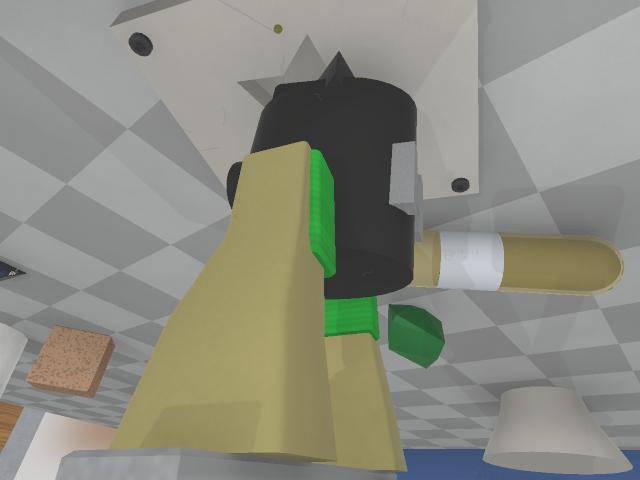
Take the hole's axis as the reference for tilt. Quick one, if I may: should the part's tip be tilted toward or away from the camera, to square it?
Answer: Away
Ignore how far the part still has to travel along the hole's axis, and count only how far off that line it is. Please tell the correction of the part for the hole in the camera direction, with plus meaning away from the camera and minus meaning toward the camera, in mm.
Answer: +3.9 mm
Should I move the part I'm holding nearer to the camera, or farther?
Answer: I should move it farther.
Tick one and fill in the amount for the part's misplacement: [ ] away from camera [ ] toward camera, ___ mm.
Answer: Toward camera, 3.9 mm
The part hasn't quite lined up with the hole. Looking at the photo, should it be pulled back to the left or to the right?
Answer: It should be pulled back to the left.
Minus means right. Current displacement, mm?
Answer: -7.3 mm
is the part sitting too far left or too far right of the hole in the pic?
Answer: too far right
